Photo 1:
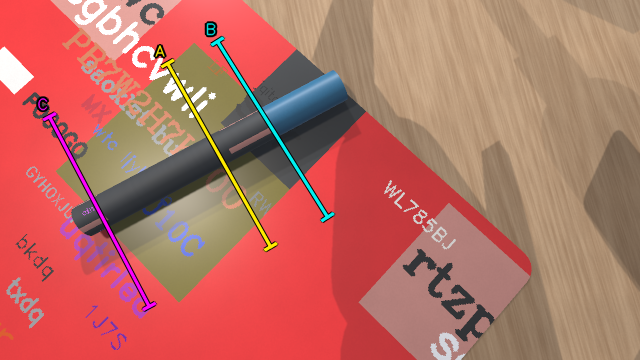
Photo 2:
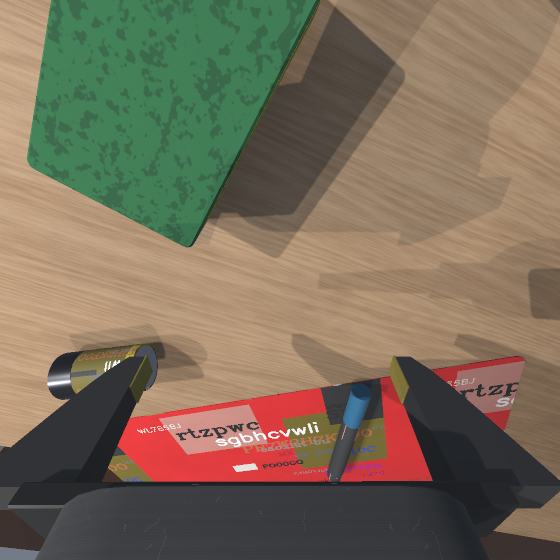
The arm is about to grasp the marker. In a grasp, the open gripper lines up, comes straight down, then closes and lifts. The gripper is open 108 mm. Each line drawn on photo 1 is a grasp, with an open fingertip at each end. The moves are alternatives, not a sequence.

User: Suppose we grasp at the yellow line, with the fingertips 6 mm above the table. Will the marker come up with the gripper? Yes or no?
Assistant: Yes

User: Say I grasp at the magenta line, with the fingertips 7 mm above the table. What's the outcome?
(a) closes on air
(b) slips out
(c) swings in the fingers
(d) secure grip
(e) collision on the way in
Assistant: d

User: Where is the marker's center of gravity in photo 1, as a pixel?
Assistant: (215, 151)
